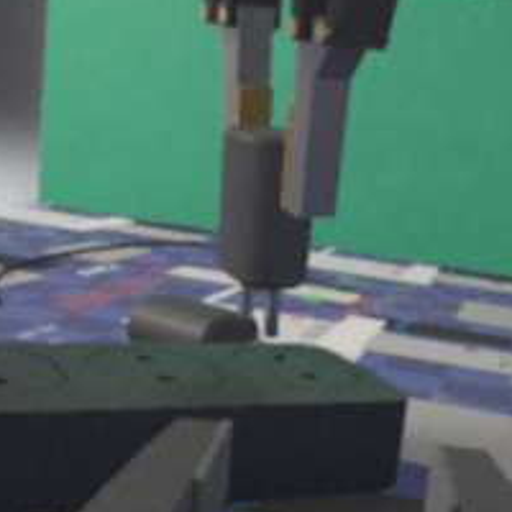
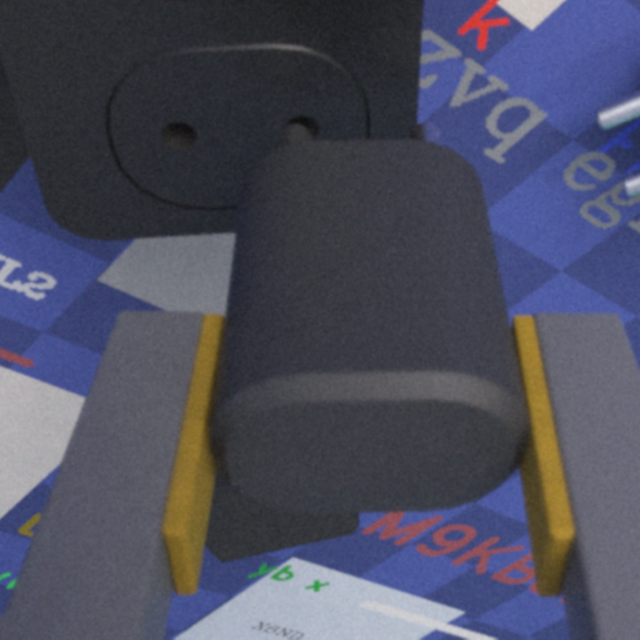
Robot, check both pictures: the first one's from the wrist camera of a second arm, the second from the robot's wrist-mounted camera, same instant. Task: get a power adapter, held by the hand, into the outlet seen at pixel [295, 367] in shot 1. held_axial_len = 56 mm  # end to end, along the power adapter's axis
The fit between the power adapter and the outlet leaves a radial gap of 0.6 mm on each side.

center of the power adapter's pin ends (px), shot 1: (257, 326)
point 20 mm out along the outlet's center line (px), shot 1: (303, 298)
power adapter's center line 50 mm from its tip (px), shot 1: (269, 155)
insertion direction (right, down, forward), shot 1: [-0.13, 0.97, 0.23]
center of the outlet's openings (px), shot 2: (240, 132)
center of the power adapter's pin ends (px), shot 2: (359, 133)
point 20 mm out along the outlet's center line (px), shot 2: (239, 223)
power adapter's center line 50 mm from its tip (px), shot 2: (368, 407)
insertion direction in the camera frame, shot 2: [-0.09, -0.64, 0.76]
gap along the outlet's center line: 7.4 mm
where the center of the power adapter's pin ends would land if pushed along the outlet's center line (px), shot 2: (355, 102)
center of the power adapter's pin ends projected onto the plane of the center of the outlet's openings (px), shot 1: (254, 350)
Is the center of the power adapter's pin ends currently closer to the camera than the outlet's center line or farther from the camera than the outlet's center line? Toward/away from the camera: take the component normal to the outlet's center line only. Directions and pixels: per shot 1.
farther
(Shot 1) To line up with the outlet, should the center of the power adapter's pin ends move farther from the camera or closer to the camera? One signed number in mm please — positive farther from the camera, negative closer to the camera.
-14.1
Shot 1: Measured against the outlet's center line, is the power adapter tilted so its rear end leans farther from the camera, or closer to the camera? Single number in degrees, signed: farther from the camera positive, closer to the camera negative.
-5.4
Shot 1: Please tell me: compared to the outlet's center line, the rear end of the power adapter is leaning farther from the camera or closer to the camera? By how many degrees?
closer, 5.4 degrees
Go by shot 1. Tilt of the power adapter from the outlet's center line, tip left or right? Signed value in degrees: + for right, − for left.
2.0
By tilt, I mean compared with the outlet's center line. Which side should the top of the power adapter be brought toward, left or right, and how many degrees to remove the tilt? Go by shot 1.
Right, 2.0°
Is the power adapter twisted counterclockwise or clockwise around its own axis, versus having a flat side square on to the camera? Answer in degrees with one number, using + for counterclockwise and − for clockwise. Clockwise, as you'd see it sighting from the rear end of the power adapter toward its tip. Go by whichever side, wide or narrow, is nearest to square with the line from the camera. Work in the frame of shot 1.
24.1
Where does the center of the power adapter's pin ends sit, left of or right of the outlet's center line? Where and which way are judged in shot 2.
right
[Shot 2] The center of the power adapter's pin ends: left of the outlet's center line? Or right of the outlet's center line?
right
